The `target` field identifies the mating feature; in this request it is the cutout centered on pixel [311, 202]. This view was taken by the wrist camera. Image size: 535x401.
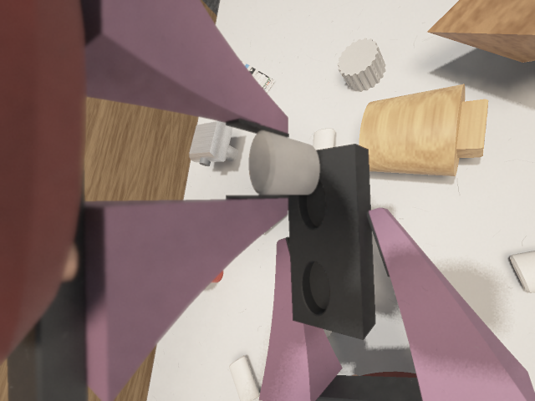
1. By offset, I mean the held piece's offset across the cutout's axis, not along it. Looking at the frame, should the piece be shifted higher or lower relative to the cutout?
Lower
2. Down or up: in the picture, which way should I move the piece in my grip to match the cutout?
down
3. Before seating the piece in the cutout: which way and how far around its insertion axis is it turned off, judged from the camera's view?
clockwise 3.1°
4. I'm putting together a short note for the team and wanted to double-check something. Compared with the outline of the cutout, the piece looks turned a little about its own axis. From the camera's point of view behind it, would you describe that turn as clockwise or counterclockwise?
Clockwise
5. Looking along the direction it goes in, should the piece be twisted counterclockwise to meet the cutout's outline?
Yes.
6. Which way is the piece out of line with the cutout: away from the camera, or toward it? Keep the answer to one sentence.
It is out of line away from the camera.
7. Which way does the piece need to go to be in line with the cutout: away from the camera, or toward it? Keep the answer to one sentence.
It needs to go toward the camera.
